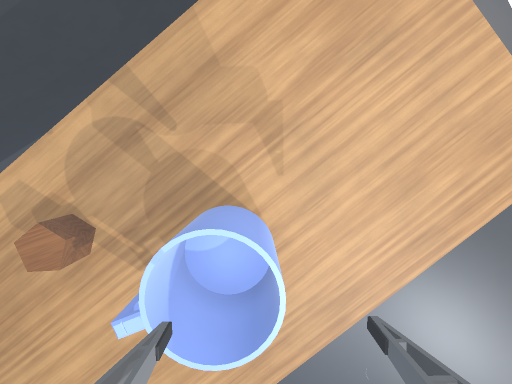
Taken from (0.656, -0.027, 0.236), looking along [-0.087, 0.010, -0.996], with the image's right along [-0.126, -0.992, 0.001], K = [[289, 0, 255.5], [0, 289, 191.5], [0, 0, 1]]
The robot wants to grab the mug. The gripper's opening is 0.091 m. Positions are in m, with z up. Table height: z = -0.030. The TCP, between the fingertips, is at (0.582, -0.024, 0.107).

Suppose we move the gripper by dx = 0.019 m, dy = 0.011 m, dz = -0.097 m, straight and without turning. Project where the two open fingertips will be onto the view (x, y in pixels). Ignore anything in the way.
(189, 239) and (303, 236)

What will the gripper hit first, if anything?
The mug

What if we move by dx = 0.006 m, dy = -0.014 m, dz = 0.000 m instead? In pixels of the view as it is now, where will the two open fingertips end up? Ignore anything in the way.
(199, 312) and (394, 307)

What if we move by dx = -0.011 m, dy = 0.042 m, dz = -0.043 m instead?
(128, 314) and (274, 310)

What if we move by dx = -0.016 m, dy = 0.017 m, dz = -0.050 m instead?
(172, 311) and (313, 307)

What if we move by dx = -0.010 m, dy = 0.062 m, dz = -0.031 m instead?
(84, 327) and (241, 322)

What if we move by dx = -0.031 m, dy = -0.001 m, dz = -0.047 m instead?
(201, 332) and (344, 328)

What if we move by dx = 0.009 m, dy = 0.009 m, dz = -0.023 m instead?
(164, 289) and (332, 285)

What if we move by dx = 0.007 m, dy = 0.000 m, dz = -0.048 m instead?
(192, 275) and (336, 271)

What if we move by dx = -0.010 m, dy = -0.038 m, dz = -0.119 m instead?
(255, 258) and (358, 255)
